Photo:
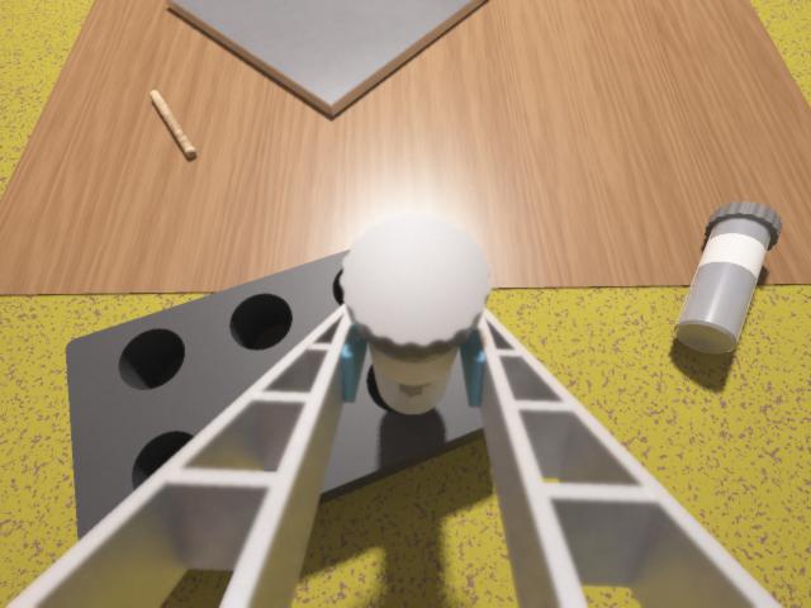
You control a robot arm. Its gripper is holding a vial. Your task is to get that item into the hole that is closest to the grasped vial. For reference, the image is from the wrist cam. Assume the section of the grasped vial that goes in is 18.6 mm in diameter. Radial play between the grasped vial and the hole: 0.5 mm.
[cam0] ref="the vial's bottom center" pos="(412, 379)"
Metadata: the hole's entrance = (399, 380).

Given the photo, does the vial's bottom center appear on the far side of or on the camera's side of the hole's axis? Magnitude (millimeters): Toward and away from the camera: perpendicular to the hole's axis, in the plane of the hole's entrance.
camera's side, 4.2 mm
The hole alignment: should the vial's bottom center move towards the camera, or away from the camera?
away
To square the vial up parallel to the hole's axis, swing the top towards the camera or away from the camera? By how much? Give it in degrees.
0°
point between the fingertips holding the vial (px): (414, 327)
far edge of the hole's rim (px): (399, 348)
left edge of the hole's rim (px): (366, 380)
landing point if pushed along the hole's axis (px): (411, 393)
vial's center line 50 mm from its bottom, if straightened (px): (415, 292)
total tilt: 0°
